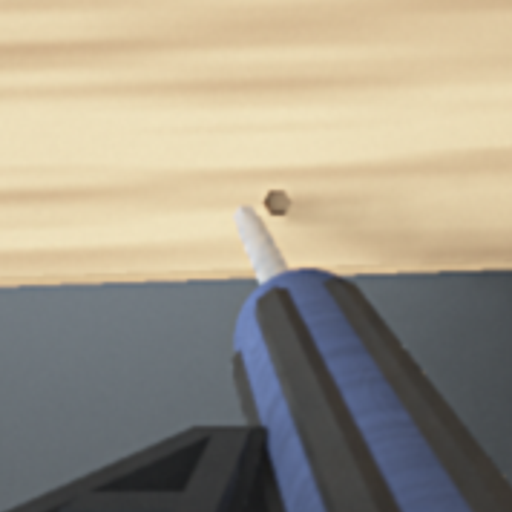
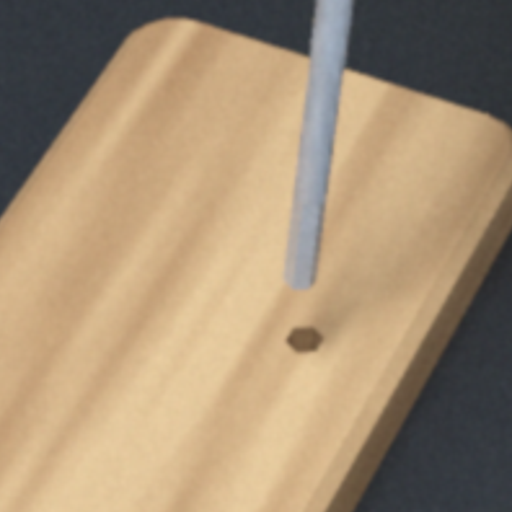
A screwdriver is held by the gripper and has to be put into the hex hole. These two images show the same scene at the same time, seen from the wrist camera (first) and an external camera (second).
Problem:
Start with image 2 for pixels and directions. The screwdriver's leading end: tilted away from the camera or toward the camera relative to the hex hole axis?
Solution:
Toward
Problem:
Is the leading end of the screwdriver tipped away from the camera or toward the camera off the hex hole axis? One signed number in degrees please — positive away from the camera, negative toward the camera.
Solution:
-9
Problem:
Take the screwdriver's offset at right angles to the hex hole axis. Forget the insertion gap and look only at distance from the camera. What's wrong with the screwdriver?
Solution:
Too close to the camera.
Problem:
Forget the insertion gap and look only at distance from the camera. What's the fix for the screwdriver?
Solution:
Move it away from the camera.
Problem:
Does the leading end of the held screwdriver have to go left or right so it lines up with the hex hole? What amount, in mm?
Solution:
Right, 0.7 mm
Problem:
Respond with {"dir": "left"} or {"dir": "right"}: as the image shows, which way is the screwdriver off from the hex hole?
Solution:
{"dir": "left"}
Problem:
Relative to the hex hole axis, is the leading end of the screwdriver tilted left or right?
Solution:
Left
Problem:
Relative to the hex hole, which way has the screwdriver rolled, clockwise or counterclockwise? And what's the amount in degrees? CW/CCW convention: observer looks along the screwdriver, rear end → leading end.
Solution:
Clockwise, 2°
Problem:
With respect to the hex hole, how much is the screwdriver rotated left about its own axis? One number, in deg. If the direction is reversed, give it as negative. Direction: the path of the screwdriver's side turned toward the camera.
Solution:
2
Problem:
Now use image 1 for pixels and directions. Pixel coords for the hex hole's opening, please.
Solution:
(277, 202)
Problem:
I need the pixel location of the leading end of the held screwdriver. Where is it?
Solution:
(245, 216)
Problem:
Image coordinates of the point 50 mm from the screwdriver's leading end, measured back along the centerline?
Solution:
(276, 279)
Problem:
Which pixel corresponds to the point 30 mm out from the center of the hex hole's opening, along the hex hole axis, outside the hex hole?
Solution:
(248, 232)
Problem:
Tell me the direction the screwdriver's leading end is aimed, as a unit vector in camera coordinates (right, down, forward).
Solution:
[-0.18, 0.03, 0.98]
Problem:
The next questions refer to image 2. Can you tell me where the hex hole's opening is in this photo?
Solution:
(304, 339)
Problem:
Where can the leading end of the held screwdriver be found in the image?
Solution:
(299, 282)
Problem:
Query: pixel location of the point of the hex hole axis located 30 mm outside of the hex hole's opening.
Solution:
(311, 114)
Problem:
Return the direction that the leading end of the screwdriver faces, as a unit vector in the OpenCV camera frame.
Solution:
[-0.09, 0.84, 0.54]
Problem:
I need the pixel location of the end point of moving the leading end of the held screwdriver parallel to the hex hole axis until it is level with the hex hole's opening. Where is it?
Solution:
(296, 360)
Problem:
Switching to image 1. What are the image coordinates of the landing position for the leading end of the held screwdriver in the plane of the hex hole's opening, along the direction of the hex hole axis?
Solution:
(256, 206)
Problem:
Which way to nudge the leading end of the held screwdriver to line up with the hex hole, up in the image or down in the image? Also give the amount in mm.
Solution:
Up, 0.5 mm
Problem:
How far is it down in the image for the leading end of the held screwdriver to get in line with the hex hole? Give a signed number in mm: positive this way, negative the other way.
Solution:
-0.5
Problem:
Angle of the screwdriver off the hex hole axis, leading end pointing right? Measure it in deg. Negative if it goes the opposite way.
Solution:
-10
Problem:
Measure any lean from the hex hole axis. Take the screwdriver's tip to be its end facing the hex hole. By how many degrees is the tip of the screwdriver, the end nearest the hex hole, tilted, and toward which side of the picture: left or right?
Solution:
10° to the left
